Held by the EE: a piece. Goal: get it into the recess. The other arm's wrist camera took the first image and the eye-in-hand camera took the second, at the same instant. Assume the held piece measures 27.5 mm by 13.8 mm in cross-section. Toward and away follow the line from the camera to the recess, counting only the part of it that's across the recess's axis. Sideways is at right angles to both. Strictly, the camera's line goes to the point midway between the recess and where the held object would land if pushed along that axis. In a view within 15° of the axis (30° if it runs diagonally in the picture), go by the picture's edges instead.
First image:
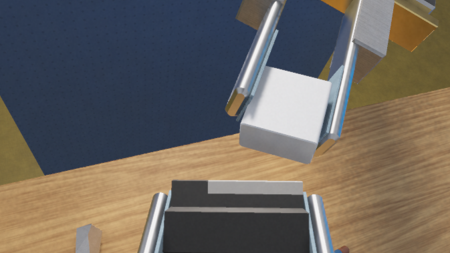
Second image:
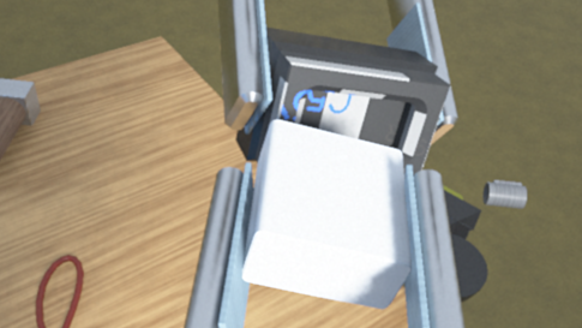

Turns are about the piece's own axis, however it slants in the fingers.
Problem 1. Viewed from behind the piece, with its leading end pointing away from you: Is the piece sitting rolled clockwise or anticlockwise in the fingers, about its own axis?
Clockwise
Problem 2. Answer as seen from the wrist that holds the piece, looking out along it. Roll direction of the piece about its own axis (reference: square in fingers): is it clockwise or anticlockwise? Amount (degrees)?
Clockwise, 17°
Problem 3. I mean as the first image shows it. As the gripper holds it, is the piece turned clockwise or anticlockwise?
Anticlockwise
